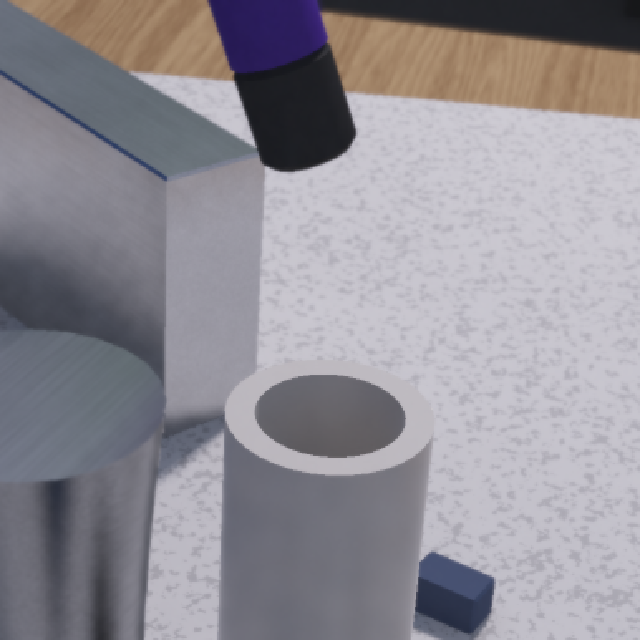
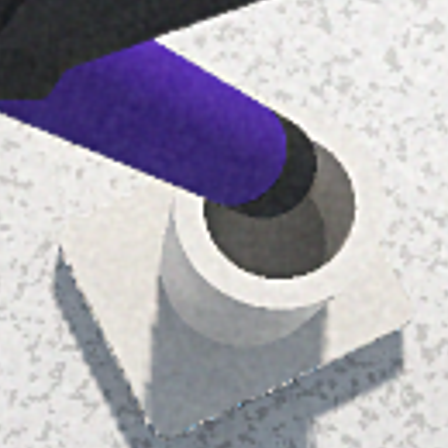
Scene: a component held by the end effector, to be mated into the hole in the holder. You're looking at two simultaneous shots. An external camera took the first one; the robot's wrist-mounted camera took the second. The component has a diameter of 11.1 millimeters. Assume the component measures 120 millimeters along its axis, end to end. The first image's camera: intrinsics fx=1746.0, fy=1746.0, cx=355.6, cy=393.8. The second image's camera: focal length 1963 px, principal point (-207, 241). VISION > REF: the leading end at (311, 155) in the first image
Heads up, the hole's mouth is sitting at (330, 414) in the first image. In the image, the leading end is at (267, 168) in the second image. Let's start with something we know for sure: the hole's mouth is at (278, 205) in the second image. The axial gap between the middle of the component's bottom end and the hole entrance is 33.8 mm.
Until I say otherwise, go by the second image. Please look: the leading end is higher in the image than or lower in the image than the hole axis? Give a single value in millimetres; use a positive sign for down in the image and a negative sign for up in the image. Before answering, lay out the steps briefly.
Leading end at (267, 168), hole at (278, 205)
Gap along the axis ≈ 33.8 mm
Pushed straight in, it lands at (245, 212)
Its miss has a component of 6.4 px down in the image
Scale that way ≈ 8.07 px/mm
Offset = 6.4 / 8.07 = 0.8 mm
Final answer: 0.8
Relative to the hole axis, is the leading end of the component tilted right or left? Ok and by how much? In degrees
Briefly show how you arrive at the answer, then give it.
Leading end at (267, 168)
50 mm back along its center line: (92, 80)
If it were straight, that would be at (316, 68)
The difference has a component of 222.6 px left
At about 12.35 px/mm, that's 222.6 / 12.35 = 18.0 mm
Its top leans asin(18.0 / 50) = 21° that way, so its leading end points right
Final answer: 21° right
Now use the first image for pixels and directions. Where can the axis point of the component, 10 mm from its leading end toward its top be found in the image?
(284, 70)
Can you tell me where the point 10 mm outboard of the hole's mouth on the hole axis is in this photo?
(335, 343)
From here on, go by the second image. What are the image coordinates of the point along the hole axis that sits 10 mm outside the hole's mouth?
(286, 193)
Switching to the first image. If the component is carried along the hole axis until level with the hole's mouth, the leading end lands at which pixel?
(296, 411)
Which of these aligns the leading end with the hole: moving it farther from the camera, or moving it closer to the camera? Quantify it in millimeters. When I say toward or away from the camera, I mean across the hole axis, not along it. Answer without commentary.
0.2 mm closer
